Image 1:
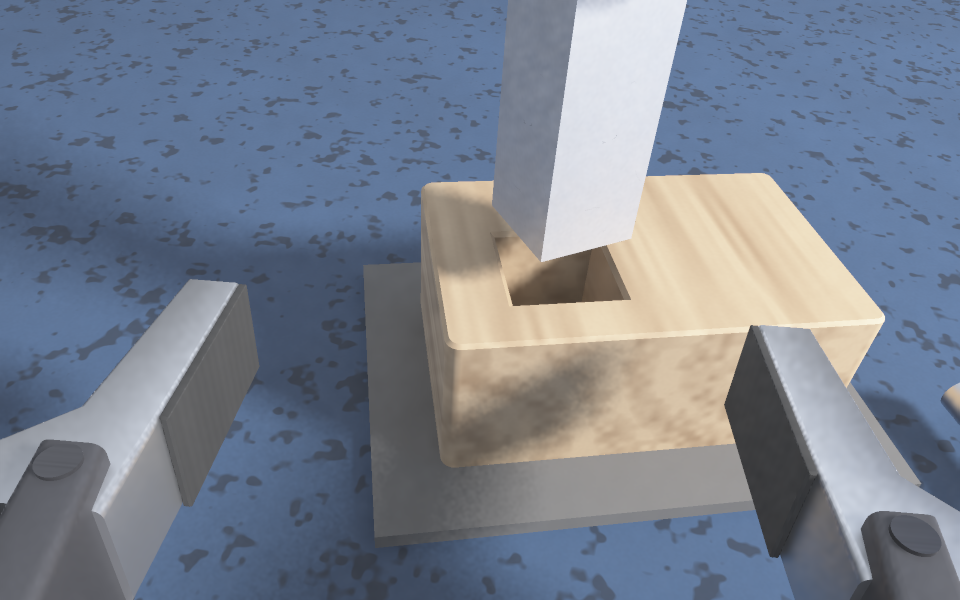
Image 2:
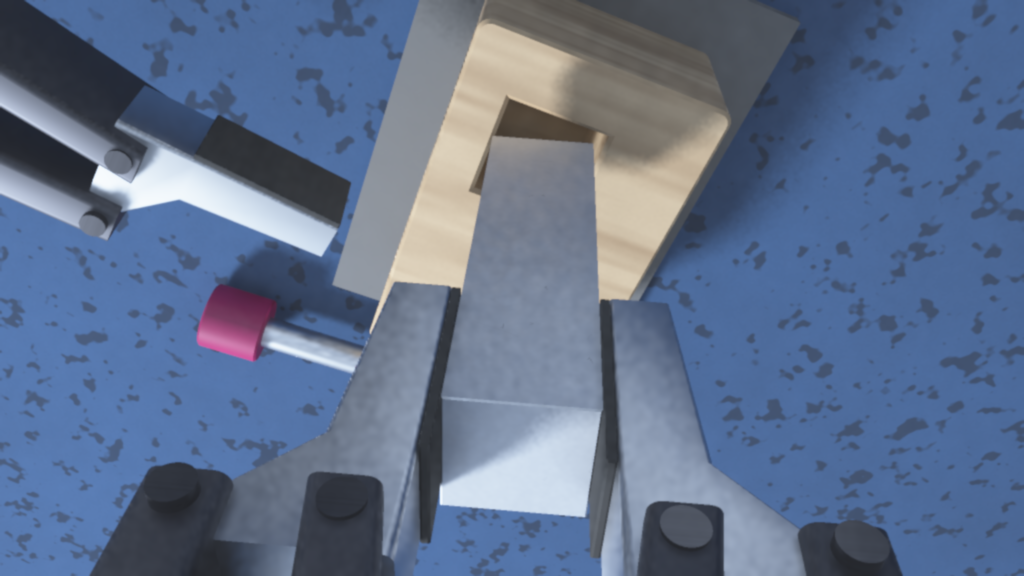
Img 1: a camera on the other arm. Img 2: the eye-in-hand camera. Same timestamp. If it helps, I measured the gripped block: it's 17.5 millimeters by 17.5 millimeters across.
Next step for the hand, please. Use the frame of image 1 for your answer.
Roll the gripped block 18° clockwise, as seen from its tail end. Then slide it straight in.
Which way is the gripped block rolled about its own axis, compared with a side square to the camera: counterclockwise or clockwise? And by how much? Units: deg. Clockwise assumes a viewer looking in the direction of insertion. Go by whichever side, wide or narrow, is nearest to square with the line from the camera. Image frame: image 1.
36° counterclockwise
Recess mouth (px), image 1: (557, 264)
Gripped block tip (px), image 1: (559, 222)
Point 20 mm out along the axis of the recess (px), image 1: (572, 167)
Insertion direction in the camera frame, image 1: [-0.06, 0.75, 0.65]
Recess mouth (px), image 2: (539, 164)
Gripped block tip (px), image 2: (539, 184)
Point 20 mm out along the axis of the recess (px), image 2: (534, 217)
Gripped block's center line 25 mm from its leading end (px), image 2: (533, 260)
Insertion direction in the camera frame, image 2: [0.07, -0.57, 0.82]
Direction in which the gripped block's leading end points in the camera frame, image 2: [0.06, -0.57, 0.82]
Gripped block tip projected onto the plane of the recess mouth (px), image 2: (541, 161)
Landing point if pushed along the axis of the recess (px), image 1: (553, 264)
